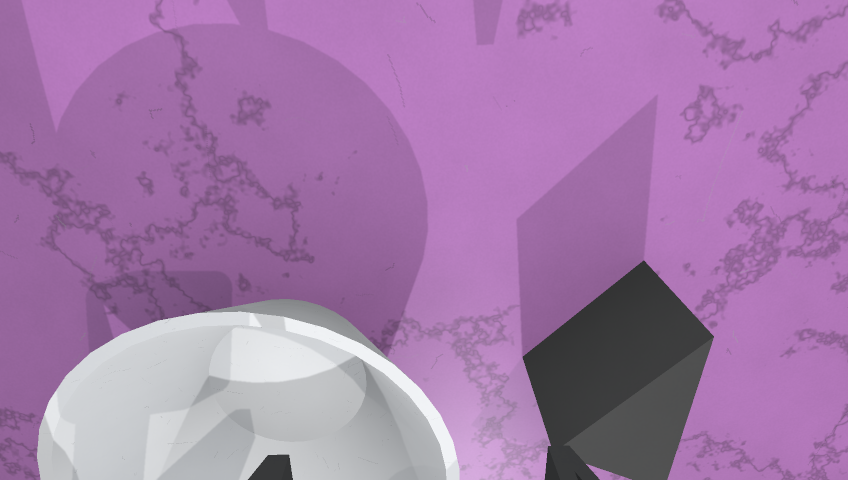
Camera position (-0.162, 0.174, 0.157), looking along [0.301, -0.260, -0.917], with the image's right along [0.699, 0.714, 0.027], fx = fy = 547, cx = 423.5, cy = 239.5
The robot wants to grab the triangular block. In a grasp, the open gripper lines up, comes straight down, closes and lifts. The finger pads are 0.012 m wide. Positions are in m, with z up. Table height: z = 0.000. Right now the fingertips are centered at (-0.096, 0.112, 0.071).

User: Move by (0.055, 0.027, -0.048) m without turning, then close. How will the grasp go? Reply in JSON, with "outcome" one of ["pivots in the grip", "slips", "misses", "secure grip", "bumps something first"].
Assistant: {"outcome": "secure grip"}

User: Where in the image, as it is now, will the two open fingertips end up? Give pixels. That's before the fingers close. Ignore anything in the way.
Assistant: (517, 398) and (689, 392)

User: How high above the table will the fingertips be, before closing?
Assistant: 0.023 m
